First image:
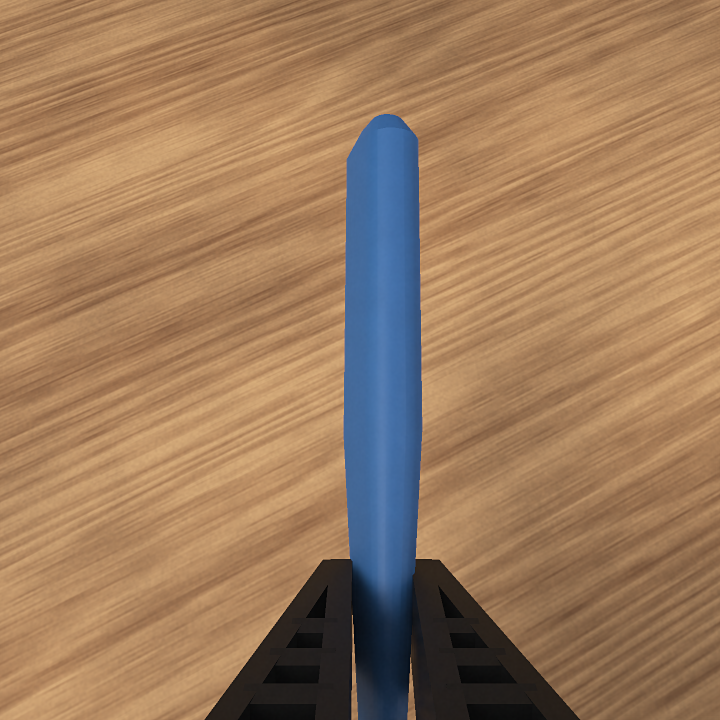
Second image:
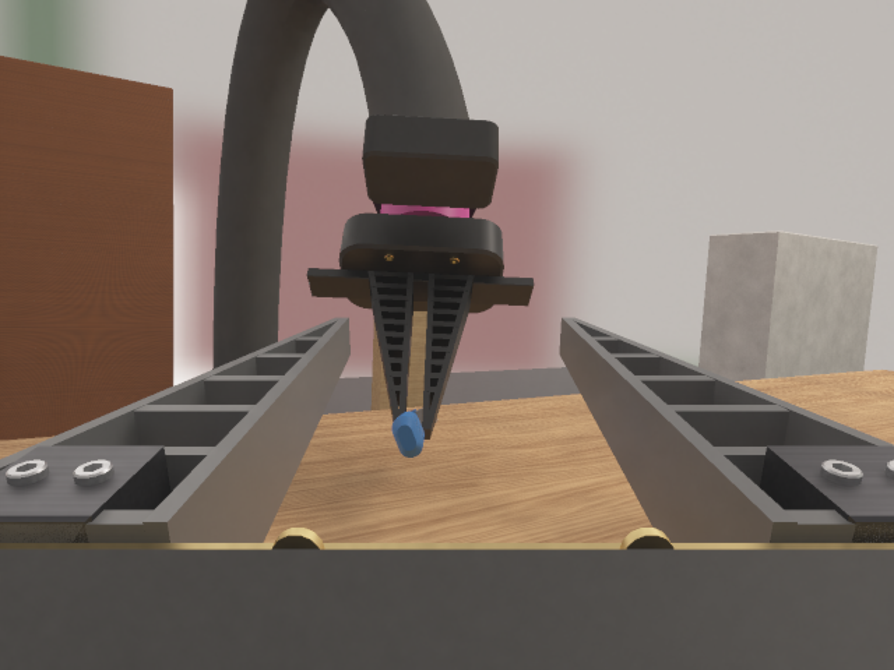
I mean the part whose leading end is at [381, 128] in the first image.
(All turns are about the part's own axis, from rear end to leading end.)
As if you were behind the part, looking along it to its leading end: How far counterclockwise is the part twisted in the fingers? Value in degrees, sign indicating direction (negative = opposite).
-24

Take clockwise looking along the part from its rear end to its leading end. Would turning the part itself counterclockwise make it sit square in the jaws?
Yes

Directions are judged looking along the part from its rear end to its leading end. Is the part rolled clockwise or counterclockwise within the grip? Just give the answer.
Clockwise
